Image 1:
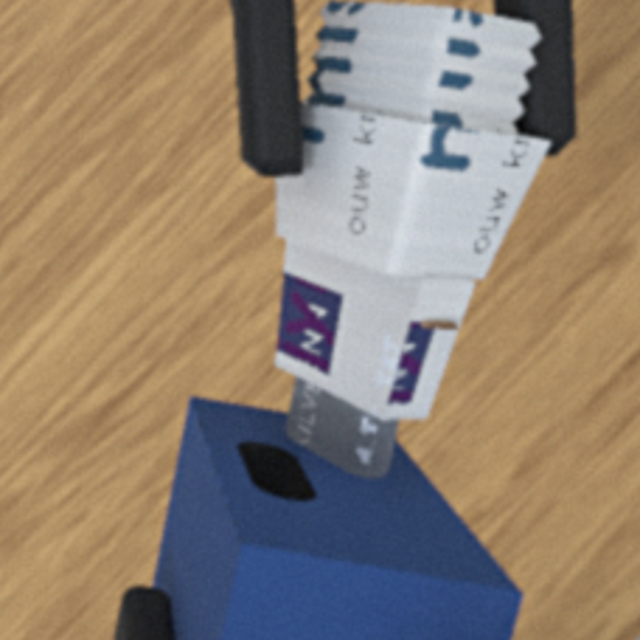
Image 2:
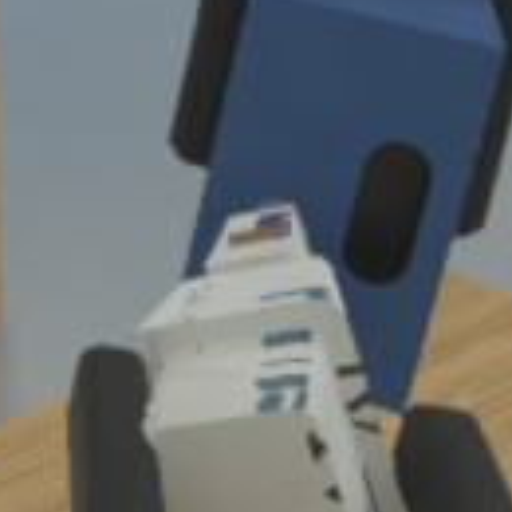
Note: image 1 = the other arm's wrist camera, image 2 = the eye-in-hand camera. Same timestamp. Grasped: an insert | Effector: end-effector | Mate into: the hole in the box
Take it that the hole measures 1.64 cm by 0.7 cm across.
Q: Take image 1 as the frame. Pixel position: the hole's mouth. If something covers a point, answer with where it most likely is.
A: (275, 469)
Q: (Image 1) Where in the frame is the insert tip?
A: (333, 453)
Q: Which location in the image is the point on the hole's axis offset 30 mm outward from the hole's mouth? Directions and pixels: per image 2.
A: (389, 340)
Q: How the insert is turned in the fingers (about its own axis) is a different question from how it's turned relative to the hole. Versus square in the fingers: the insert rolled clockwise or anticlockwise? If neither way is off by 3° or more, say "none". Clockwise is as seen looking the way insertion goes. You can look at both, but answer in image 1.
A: anticlockwise
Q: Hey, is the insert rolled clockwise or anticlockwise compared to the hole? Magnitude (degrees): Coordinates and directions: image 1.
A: 28.8° anticlockwise
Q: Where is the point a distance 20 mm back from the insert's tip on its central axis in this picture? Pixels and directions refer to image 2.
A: (280, 345)
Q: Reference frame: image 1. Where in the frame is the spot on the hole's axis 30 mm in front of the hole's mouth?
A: (333, 203)
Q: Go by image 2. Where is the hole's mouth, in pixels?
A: (386, 214)
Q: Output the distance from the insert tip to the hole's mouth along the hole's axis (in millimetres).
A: 0.2
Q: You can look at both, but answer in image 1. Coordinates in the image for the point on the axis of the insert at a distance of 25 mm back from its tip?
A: (378, 245)
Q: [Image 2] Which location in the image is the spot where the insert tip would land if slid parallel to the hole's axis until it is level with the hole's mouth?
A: (289, 259)
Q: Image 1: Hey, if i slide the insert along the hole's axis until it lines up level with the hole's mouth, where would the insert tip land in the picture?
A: (333, 455)
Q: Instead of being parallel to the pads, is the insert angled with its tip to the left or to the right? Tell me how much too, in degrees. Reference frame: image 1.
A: 13.2° left
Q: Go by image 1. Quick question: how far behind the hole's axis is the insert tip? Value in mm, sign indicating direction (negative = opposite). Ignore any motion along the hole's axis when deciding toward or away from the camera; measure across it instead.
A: 10.1
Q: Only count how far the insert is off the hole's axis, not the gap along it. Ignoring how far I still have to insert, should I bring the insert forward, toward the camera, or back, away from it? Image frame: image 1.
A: I should bring it forward.
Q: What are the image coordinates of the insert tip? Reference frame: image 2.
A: (289, 260)
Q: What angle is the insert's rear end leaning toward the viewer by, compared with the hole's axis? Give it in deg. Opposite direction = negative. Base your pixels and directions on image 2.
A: -0.5
